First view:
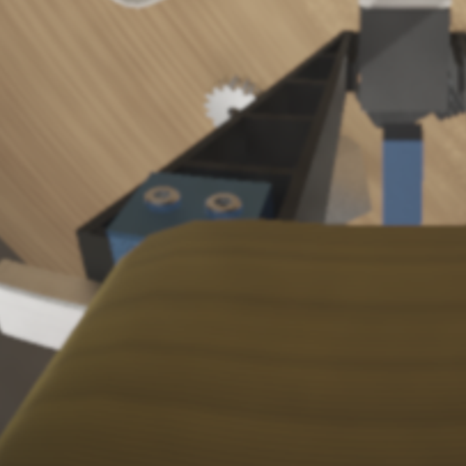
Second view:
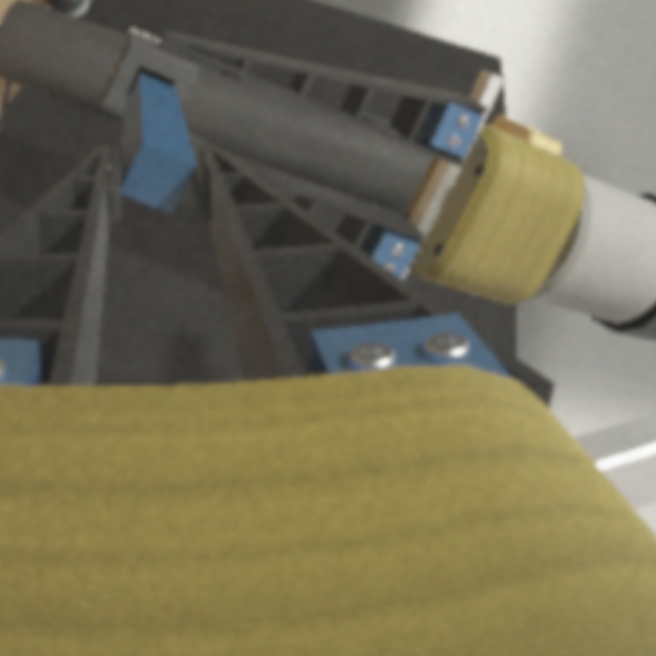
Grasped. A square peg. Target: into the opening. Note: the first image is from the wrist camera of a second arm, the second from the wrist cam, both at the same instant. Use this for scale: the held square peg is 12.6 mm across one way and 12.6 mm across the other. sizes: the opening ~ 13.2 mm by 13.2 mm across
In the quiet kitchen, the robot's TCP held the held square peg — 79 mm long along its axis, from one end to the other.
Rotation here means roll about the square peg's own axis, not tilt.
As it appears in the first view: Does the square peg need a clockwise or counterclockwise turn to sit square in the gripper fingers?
Clockwise
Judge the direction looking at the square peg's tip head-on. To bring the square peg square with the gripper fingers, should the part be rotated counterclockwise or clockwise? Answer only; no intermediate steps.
Clockwise
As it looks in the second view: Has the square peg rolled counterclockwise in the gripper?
No
